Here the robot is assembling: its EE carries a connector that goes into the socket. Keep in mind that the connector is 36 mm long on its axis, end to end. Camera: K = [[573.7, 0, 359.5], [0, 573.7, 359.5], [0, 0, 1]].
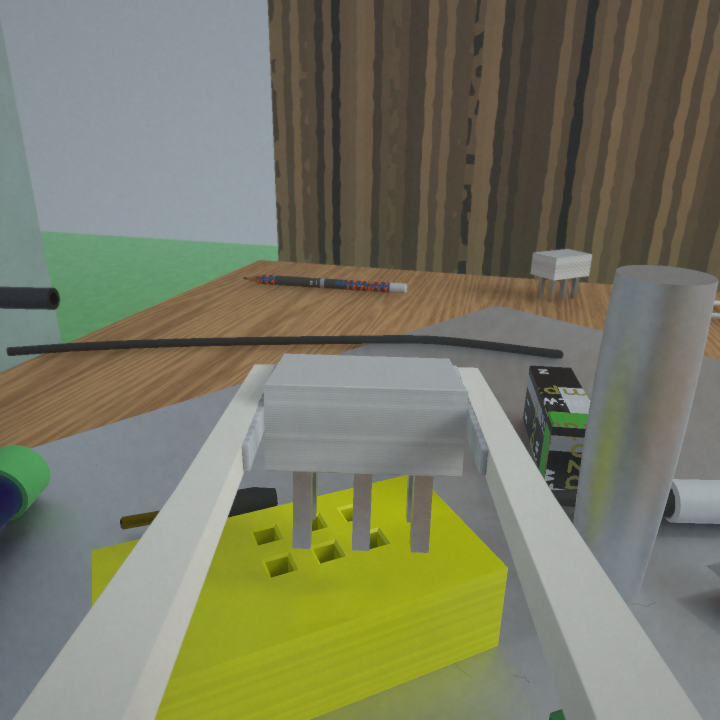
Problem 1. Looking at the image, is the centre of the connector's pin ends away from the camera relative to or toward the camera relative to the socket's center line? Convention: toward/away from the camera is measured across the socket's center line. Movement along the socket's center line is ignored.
toward
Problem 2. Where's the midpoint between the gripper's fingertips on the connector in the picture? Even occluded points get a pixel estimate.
[365, 374]
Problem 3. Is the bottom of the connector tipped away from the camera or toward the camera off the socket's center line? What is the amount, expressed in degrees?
8° toward
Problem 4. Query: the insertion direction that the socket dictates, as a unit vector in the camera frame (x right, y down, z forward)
[-0.01, 0.93, 0.36]
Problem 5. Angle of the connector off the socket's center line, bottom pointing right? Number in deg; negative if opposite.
-1
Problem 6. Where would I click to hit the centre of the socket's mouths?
[318, 536]
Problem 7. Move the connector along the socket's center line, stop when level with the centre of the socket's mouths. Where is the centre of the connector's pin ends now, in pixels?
[360, 584]
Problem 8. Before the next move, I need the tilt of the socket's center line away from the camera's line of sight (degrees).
52
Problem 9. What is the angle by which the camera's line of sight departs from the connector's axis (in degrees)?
60
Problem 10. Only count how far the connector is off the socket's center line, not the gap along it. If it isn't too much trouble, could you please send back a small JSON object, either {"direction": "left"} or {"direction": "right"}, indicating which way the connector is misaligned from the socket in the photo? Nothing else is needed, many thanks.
{"direction": "right"}
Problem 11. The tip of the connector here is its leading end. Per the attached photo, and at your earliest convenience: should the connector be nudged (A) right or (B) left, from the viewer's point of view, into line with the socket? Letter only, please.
B
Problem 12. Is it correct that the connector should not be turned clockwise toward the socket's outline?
Yes
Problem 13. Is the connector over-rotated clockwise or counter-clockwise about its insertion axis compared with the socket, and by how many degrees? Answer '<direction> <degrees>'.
clockwise 24
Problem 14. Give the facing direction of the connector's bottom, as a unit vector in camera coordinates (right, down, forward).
[-0.03, 0.97, 0.23]
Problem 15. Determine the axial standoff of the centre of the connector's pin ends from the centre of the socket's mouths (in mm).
14.6
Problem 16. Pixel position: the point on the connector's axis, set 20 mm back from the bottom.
[363, 443]
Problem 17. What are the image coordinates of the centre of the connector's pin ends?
[361, 530]
